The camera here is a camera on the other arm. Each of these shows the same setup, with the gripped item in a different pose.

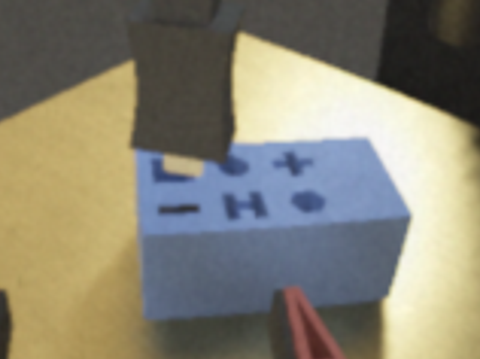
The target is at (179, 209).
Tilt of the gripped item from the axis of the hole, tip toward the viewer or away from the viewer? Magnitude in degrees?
0°
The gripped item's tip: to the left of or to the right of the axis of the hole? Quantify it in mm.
Right, 1.1 mm
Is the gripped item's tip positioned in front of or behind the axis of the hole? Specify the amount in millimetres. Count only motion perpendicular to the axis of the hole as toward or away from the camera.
In front, 12.5 mm
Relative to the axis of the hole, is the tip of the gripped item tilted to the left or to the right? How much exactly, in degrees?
0°
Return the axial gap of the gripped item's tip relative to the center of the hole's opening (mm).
25.4 mm

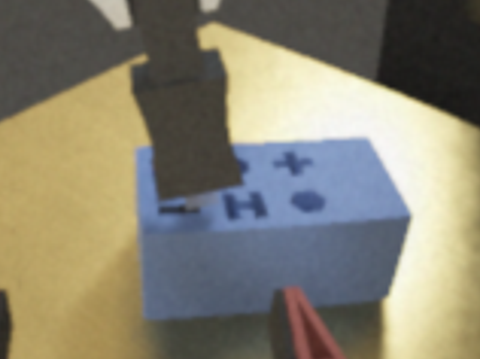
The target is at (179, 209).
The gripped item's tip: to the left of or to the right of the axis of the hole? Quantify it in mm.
Right, 8.1 mm
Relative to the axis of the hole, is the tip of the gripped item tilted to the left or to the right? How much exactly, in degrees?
Right, 10°
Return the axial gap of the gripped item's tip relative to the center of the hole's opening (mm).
1.7 mm

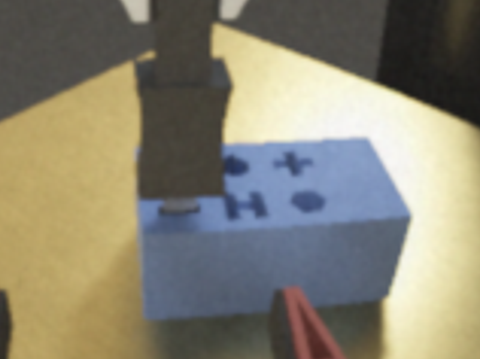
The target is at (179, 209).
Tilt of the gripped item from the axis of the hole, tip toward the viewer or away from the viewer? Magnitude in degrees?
0°
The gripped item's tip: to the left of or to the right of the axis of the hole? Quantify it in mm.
0.0 mm
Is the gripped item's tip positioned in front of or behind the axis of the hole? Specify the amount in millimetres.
0.0 mm
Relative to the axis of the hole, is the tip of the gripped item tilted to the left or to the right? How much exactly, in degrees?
0°
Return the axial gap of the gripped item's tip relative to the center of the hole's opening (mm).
0.2 mm

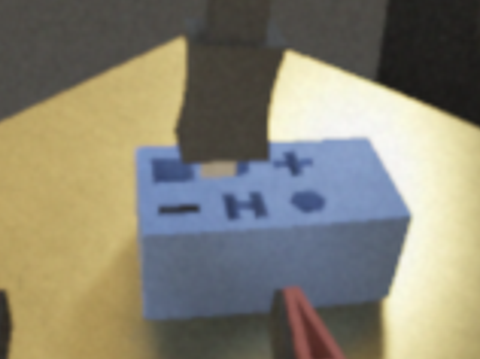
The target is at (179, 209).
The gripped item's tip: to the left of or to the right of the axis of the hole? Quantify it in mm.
Right, 12.5 mm
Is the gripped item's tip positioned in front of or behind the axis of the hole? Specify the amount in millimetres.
Behind, 4.1 mm
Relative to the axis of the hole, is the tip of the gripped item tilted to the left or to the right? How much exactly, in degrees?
Left, 4°
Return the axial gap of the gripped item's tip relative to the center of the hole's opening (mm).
12.2 mm

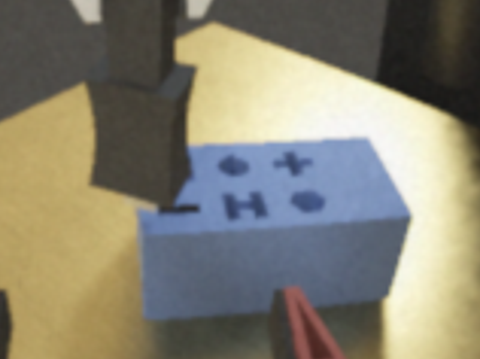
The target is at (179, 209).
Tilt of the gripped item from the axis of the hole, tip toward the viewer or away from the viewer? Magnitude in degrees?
Away, 3°
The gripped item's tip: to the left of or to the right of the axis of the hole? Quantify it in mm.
Left, 13.3 mm
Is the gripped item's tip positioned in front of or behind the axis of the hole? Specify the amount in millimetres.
In front, 2.2 mm
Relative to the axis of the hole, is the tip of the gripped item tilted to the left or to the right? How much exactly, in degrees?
Left, 1°
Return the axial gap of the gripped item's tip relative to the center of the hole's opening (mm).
3.1 mm
